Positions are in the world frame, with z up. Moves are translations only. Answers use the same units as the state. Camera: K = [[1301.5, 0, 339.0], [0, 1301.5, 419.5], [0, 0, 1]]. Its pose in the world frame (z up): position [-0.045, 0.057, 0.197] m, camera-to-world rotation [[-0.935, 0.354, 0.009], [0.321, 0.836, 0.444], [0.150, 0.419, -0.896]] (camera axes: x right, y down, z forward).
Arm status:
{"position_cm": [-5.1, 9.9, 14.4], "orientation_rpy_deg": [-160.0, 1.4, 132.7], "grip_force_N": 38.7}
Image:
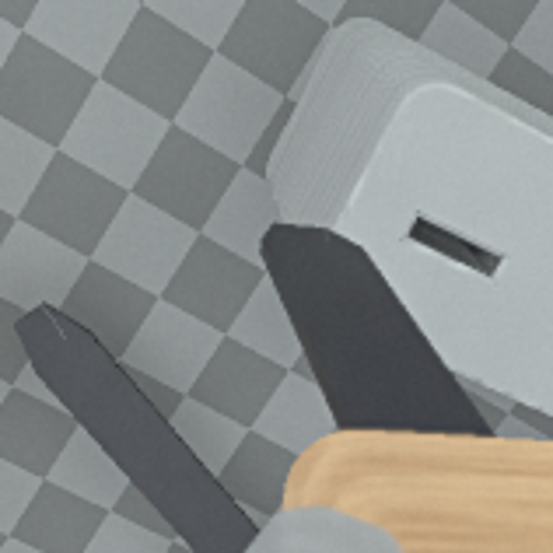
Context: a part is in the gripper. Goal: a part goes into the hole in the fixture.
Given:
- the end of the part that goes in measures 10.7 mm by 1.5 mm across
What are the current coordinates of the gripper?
[-5.1, 9.9, 14.4]
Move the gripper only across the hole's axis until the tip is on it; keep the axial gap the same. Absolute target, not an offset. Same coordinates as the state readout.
[-6.8, 11.1, 14.4]
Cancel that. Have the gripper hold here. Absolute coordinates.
[-5.1, 9.9, 14.4]
